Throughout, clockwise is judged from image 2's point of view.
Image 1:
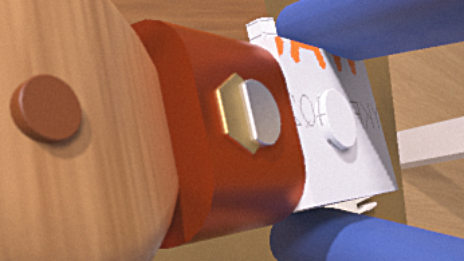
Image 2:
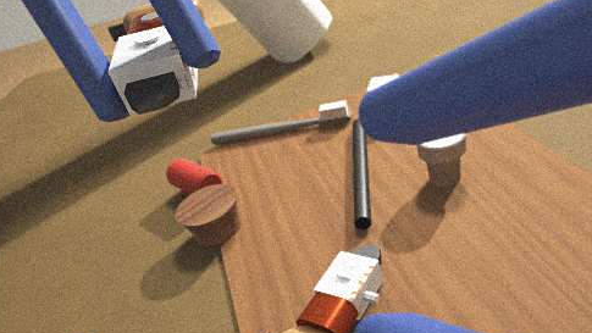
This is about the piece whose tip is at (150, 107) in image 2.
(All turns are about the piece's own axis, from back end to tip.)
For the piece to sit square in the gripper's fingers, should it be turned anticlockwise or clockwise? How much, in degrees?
17° anticlockwise
